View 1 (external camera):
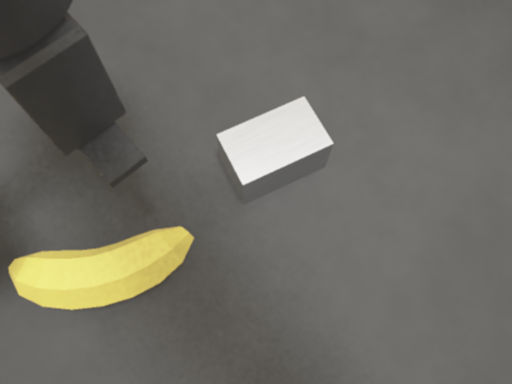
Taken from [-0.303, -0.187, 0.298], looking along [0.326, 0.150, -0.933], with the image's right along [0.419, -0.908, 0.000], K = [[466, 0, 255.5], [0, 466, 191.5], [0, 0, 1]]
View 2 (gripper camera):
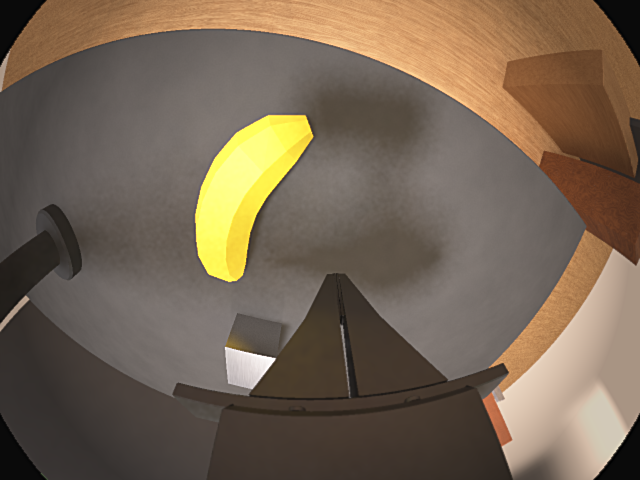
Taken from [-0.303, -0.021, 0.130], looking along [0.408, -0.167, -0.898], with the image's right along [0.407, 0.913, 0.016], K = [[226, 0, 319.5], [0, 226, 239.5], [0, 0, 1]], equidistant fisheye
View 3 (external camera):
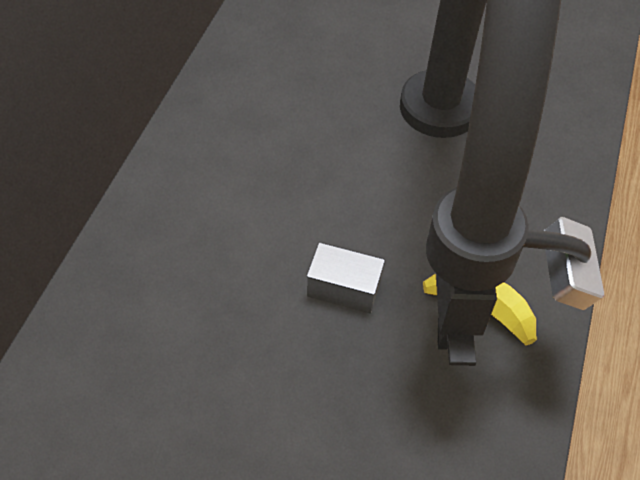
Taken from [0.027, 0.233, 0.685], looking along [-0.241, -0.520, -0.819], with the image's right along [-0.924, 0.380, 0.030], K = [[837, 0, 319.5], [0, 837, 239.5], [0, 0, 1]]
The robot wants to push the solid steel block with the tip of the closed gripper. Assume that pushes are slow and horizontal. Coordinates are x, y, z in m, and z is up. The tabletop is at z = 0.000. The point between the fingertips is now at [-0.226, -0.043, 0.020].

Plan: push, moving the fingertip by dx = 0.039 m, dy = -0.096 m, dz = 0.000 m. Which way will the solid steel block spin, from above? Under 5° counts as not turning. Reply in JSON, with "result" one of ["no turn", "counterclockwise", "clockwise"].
{"result": "counterclockwise"}

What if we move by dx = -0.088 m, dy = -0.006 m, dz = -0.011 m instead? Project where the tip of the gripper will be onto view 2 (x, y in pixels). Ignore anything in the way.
[258, 141]

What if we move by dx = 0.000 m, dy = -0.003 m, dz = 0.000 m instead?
[331, 279]

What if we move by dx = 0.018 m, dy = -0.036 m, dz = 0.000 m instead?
[295, 314]
